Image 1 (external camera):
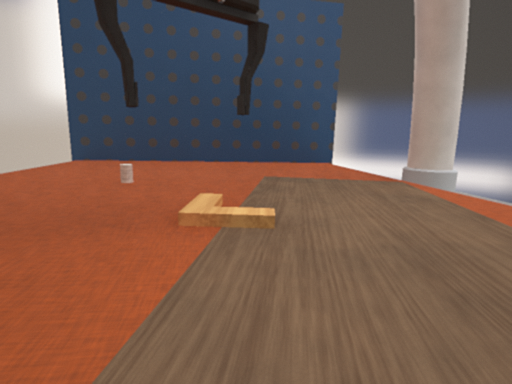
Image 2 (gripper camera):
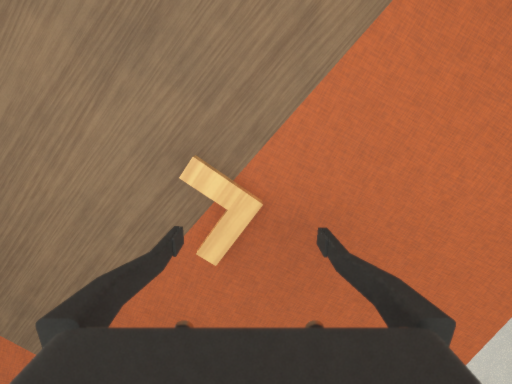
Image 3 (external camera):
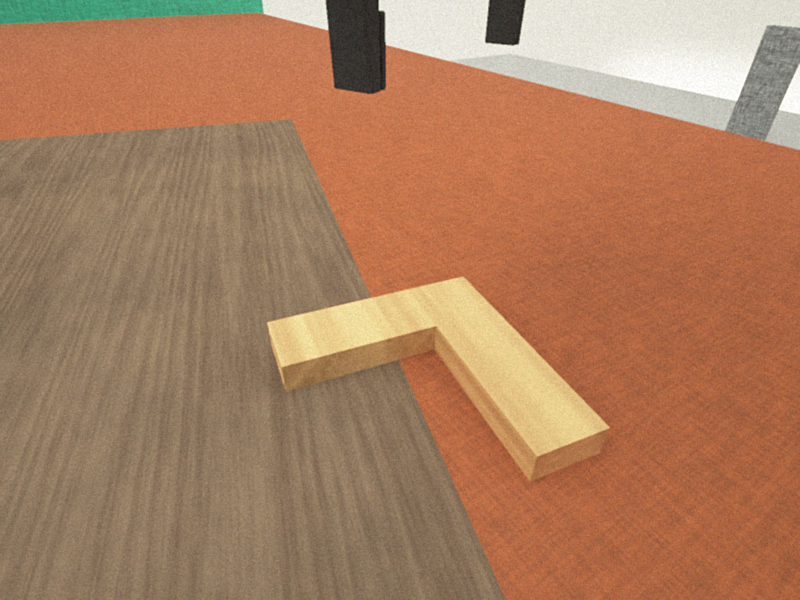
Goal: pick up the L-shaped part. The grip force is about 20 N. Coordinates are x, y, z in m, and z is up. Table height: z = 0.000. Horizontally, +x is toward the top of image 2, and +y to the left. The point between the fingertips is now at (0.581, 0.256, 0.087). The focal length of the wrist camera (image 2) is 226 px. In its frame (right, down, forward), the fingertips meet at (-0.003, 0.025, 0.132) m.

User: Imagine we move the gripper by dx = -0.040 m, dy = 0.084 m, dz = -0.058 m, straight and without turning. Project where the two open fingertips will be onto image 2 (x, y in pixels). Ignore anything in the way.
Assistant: (109, 246) and (199, 247)

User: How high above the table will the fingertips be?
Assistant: 0.029 m

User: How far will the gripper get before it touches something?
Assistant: All the way

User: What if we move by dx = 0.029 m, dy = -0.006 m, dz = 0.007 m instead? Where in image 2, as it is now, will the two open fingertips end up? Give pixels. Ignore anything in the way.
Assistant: (187, 190) and (336, 191)

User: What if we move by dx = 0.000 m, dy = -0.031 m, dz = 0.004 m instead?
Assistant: (237, 237) and (373, 238)

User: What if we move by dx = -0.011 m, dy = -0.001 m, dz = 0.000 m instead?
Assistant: (186, 251) and (316, 252)

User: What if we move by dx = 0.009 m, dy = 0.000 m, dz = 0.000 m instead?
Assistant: (182, 220) and (318, 221)
